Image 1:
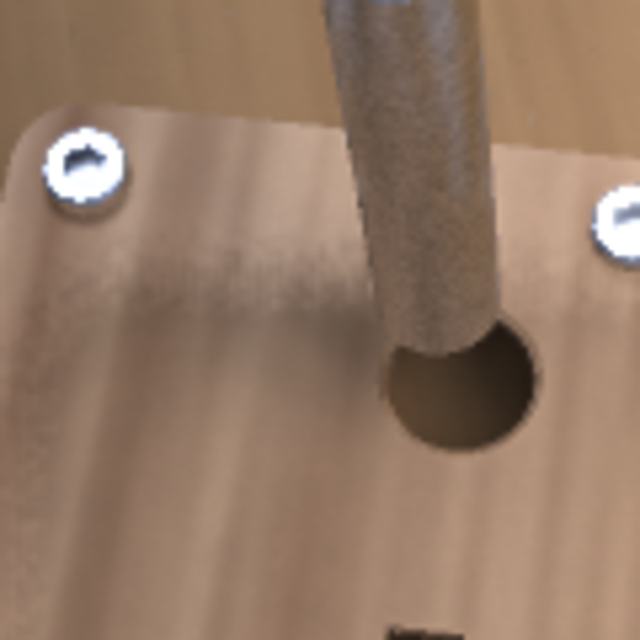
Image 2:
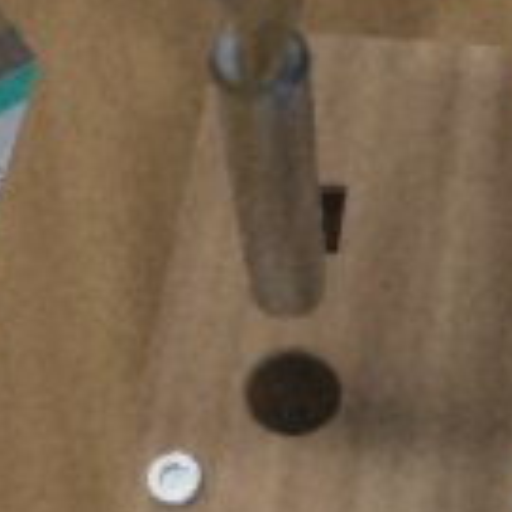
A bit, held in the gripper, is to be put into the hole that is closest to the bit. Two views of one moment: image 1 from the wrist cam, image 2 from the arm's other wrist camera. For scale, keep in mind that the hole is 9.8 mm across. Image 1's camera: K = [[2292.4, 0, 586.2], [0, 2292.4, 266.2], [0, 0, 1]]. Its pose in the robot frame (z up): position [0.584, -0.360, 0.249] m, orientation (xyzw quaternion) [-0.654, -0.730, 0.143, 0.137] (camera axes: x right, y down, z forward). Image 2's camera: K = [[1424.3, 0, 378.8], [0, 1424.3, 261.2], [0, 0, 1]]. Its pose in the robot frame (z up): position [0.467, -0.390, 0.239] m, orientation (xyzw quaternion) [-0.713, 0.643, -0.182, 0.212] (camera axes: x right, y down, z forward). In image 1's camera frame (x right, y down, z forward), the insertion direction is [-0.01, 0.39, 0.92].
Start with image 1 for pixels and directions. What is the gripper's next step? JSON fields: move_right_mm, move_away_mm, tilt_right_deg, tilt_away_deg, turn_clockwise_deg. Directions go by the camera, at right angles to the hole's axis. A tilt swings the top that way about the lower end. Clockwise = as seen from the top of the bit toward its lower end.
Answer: {"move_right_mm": 0.7, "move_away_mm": 1.7, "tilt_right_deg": 0, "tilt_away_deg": -5, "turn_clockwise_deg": 0}
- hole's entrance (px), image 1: [460, 376]
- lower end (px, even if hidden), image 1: [439, 303]
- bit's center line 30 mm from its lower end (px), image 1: [403, 14]
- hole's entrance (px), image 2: [294, 390]
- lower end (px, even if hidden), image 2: [288, 288]
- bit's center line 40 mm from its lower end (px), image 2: [255, 28]
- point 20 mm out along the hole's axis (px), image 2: [280, 289]
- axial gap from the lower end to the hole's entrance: 17.3 mm
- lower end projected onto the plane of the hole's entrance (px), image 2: [299, 375]
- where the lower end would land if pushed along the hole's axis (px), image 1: [451, 402]
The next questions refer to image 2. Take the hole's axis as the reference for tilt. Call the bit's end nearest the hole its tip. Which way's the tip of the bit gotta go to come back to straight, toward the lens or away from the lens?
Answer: Toward
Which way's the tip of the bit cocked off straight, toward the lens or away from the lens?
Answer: Away
